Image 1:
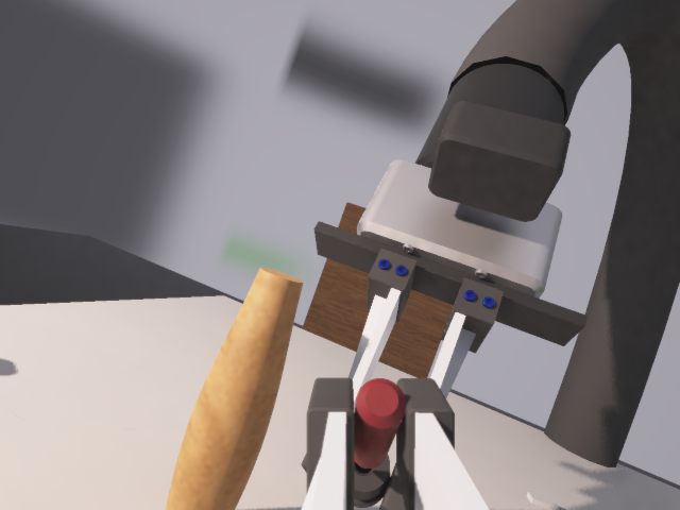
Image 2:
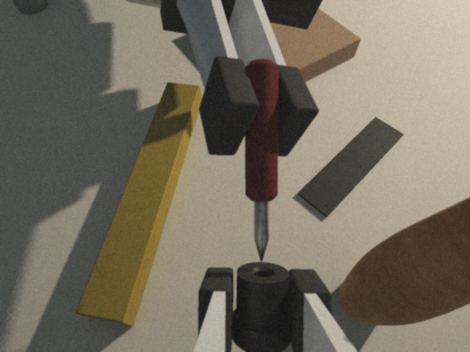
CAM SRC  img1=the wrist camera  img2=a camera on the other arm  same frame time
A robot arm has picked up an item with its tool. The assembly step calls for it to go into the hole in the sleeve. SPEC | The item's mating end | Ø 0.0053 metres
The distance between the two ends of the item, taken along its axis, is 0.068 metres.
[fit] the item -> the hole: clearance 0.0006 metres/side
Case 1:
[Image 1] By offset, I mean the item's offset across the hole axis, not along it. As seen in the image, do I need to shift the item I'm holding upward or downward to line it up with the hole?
upward
